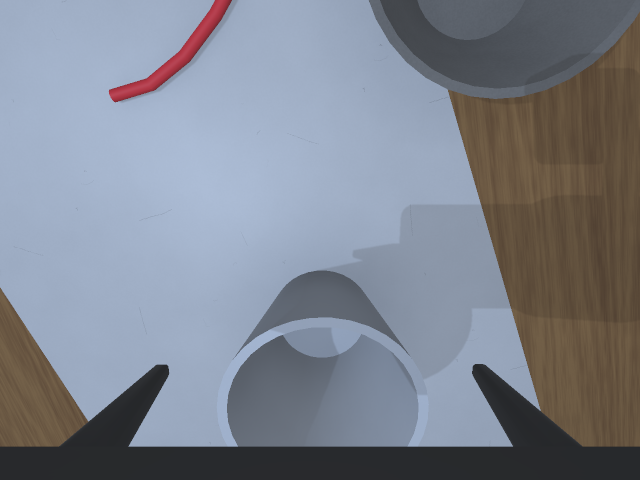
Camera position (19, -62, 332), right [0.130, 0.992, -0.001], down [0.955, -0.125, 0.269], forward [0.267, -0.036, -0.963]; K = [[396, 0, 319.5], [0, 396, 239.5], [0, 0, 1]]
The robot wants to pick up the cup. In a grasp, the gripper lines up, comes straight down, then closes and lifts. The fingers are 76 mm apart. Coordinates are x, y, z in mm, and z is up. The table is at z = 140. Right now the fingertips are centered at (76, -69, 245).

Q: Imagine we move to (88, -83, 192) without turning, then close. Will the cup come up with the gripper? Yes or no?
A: No

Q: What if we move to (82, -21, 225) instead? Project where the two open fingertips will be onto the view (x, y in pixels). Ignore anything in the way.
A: (356, 330) and (610, 330)

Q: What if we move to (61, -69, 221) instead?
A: (187, 279) and (440, 279)

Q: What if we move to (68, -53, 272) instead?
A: (190, 409) and (616, 409)
